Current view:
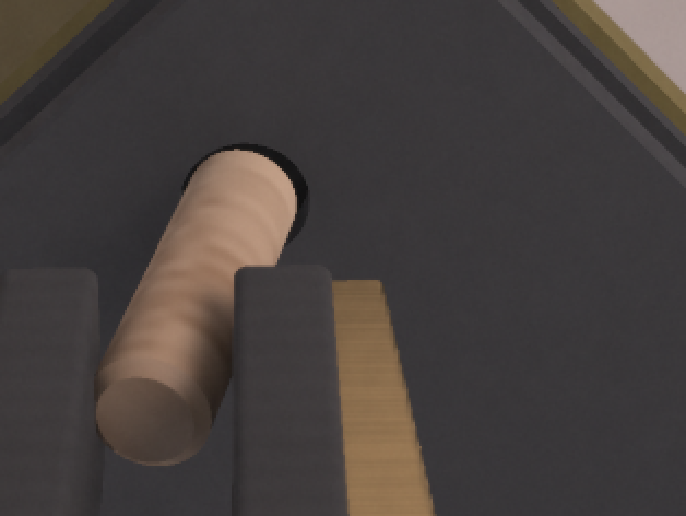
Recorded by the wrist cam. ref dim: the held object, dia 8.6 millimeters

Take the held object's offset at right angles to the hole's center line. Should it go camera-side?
No.

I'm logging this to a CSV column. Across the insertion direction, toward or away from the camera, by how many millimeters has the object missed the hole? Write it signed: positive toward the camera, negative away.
2

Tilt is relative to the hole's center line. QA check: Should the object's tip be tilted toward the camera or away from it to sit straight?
The tip should be tilted 1.9° away from the camera.

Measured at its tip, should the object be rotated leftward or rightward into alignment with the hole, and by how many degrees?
Leftward, 12.2°

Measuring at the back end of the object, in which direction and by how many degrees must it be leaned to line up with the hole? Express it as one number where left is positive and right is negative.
-12.2°

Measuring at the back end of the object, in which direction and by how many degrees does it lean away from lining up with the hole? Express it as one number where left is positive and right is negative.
+12.2°
